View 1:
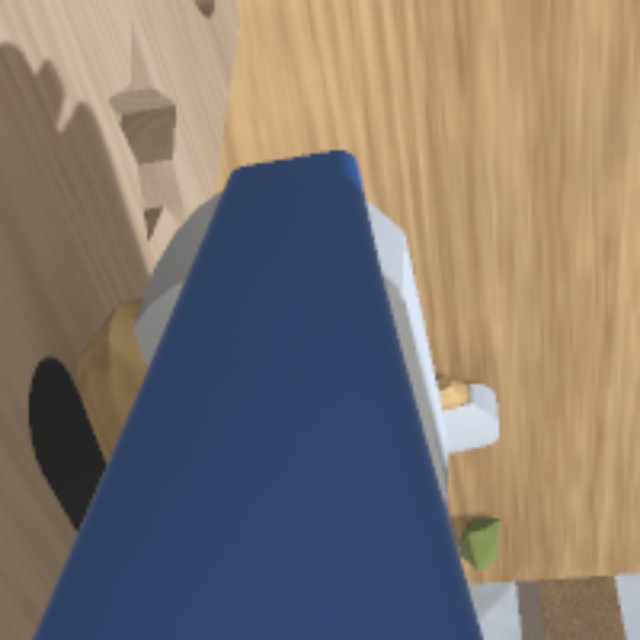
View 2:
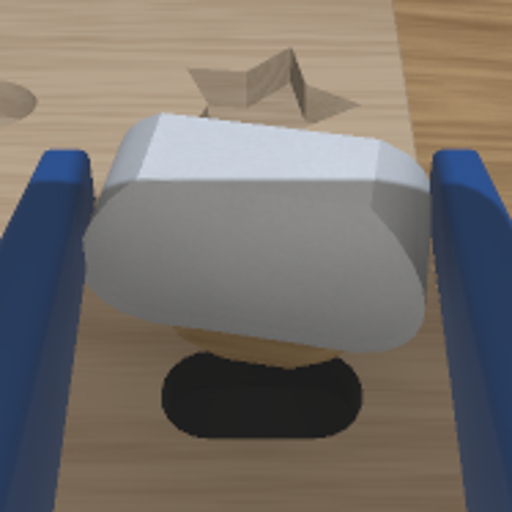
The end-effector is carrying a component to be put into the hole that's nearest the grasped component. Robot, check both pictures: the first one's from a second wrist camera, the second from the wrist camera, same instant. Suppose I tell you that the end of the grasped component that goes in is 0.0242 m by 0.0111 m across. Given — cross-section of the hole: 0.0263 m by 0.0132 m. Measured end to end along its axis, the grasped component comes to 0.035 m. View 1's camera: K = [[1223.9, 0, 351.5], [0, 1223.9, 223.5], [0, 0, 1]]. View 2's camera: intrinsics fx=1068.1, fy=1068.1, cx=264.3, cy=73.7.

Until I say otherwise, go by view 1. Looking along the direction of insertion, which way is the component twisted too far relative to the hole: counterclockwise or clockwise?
clockwise
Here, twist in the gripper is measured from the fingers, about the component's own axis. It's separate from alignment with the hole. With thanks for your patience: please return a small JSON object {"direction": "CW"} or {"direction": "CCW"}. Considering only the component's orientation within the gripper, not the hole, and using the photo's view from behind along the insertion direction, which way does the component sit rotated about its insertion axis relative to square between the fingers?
{"direction": "CW"}
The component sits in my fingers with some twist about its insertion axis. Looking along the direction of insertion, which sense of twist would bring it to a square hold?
Counterclockwise
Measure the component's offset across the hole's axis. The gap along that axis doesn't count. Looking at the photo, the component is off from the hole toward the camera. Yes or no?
No
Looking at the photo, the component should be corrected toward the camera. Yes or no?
Yes
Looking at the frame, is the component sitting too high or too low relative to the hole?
Too high
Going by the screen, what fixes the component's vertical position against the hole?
Bring it lower
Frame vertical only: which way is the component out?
Toward the top
